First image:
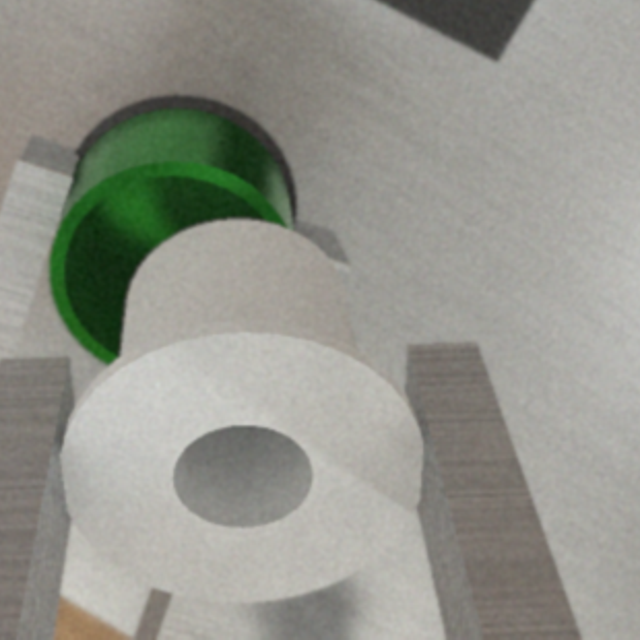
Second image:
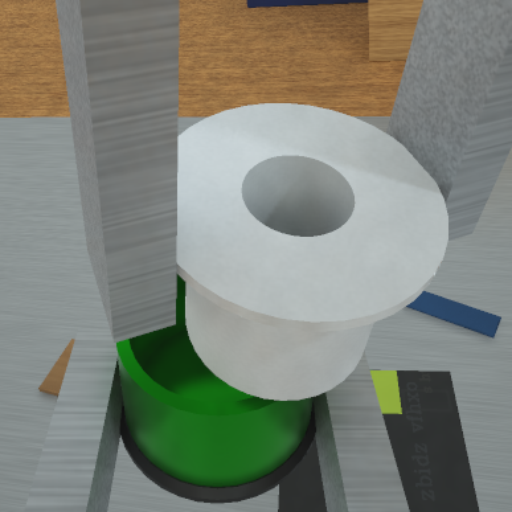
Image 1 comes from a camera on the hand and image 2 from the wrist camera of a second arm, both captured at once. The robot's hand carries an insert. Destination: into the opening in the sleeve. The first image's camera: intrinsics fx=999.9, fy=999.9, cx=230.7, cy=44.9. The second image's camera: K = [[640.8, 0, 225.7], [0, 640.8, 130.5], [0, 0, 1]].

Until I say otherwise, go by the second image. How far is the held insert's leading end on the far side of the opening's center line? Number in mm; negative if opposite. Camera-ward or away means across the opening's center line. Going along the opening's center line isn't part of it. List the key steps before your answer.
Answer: The second image: leading end at (276, 312), opening at (218, 321)
The first image: leading end at (237, 312), opening at (173, 276)
Let g be the gap along the axis, d the offset away from the second image's camera, and s the offset to the right in the second image
s ≈ 9.9 mm
In the second image it looks 1.4 mm out along the axis: 0.64 g + 0.76 d - 0.05 s = 1.4
In the first image it looks 4.3 mm out along the axis: 0.5 g - 0.82 d + 0.27 s = 4.3
Solving: g = 3.1 mm, d = -0.1 mm
Answer: -0.1
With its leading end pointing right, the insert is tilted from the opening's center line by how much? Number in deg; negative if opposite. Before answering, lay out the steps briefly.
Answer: Leading end at (276, 312)
20 mm back along its center line: (290, 235)
If it were straight, that would be at (283, 225)
The difference has a component of 6.9 px right
At about 6.56 px/mm, that's 6.9 / 6.56 = 1.1 mm
Its back end leans asin(1.1 / 20) = 3° that way, so its leading end points left
Answer: -3
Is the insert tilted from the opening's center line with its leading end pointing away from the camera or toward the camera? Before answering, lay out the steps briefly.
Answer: If it were straight, the insert would be seen about 41° from end-on
It's seen about 35° from end-on
Its back end leans 41 - 35 = 6° toward the camera, so its leading end points away from the camera
Answer: Away
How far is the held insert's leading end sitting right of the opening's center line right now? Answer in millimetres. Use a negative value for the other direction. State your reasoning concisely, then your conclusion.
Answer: Leading end at (276, 312), opening at (218, 321)
Gap along the axis ≈ 3.1 mm
Pushed straight in, it lands at (275, 324)
Its miss has a component of 56.8 px right
Scale that way ≈ 5.73 px/mm
Offset = 56.8 / 5.73 = 9.9 mm
Answer: 9.9
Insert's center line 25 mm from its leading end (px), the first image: (242, 449)
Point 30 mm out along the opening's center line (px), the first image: (162, 411)
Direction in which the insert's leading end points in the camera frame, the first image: [-0.02, -0.41, 0.91]
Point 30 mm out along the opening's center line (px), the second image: (219, 186)
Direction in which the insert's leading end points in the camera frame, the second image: [-0.06, 0.77, 0.64]
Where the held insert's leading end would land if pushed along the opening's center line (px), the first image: (236, 300)
